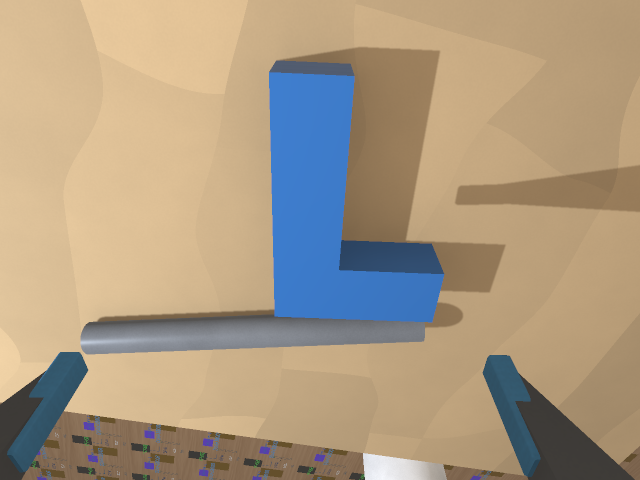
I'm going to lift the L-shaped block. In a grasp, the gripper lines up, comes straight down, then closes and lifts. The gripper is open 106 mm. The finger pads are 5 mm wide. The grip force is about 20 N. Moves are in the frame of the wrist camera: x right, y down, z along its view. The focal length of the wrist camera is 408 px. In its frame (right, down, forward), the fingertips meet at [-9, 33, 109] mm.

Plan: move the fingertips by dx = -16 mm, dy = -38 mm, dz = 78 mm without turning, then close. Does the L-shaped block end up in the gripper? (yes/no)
yes
